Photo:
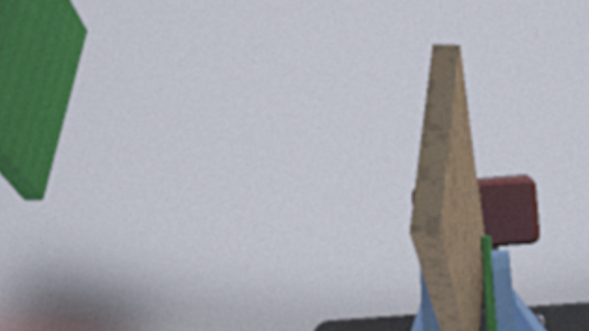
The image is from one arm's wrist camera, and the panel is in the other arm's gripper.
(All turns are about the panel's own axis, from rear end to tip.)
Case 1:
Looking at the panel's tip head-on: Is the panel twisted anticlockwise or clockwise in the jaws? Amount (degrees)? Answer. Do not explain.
Clockwise, 8 deg
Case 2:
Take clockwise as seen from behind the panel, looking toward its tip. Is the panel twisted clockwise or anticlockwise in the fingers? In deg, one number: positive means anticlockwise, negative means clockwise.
8
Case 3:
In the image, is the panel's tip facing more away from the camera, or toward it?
Toward
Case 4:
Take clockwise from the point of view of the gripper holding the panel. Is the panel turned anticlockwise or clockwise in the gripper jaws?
Anticlockwise
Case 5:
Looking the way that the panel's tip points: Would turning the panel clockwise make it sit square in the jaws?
Yes
